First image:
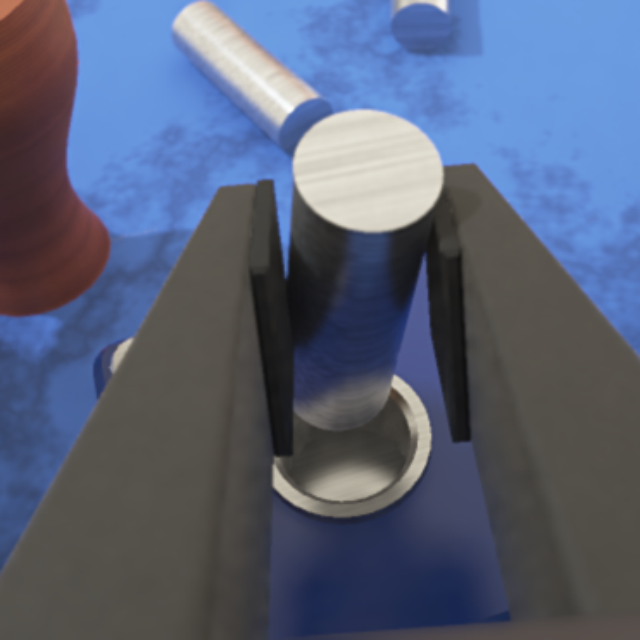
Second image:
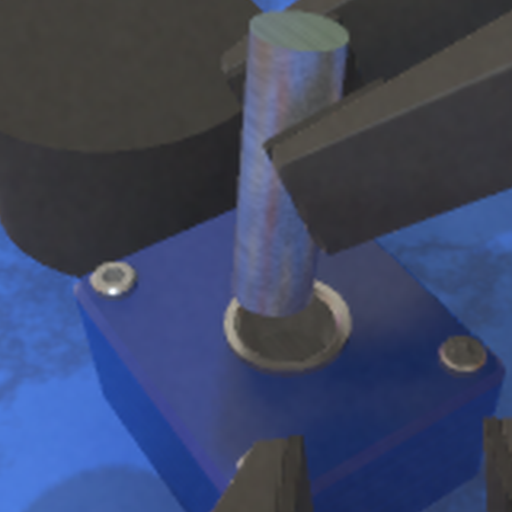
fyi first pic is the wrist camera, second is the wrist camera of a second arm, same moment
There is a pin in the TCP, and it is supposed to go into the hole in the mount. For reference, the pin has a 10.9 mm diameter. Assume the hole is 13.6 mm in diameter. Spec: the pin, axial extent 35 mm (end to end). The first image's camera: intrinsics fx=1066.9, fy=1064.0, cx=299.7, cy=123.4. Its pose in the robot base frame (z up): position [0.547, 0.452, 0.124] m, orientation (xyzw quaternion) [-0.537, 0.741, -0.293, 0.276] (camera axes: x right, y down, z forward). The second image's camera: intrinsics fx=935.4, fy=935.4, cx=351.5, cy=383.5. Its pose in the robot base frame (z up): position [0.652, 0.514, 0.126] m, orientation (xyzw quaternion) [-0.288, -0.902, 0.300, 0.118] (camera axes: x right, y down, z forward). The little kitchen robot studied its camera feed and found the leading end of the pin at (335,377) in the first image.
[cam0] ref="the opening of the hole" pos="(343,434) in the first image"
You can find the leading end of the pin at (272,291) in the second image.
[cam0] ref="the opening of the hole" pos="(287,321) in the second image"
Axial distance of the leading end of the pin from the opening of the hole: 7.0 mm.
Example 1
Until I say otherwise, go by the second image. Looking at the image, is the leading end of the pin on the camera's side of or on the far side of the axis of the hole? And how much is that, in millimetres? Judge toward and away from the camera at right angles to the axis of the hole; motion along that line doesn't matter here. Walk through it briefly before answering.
The second image: lower end at (272,291), hole at (287,321)
The first image: lower end at (335,377), hole at (343,434)
Let g be the gap along the axis, d the offset away from the second image's camera, and s the offset to the right in the second image
s ≈ -1.9 mm
In the second image it looks 4.0 mm out along the axis: 0.66 g + 0.75 d + 0.01 s = 4.0
In the first image it looks 0.0 mm across the axis (right is positive): 0.93 d - 0.36 s = 0.0
Solving: g = 6.9 mm, d = -0.7 mm
So: 0.7 mm to the camera's side
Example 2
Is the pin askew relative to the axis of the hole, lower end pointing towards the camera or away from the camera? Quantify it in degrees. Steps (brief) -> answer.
If it were straight, the pin would be seen about 43° from end-on
It's seen about 53° from end-on
Its tail end leans 53 - 43 = 10° away from the camera, so its lower end points towards the camera
So: 10° towards
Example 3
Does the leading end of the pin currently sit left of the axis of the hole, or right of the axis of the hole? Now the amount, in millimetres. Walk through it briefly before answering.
Lower end at (272,291), hole at (287,321)
Gap along the axis ≈ 7.0 mm
Pushed straight in, it lands at (273,325)
Its miss has a component of 14.0 px left
Scale that way ≈ 7.16 px/mm
Offset = 14.0 / 7.16 = 2.0 mm
So: 2.0 mm left
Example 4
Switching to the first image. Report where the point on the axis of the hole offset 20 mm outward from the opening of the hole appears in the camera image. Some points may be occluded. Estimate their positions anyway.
(328,314)
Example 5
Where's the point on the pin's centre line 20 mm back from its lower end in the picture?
(351,275)
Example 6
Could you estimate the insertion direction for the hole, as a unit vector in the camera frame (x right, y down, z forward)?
[0.09, 0.73, 0.68]
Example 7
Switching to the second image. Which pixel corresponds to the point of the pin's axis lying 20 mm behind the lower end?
(286,156)
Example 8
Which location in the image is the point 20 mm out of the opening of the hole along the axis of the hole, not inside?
(285,213)
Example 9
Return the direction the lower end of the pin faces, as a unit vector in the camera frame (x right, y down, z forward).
[-0.14, 0.74, 0.66]
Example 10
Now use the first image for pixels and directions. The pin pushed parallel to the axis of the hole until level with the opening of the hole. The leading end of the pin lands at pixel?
(340,416)
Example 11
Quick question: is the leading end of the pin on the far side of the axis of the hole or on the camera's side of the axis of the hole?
Far side
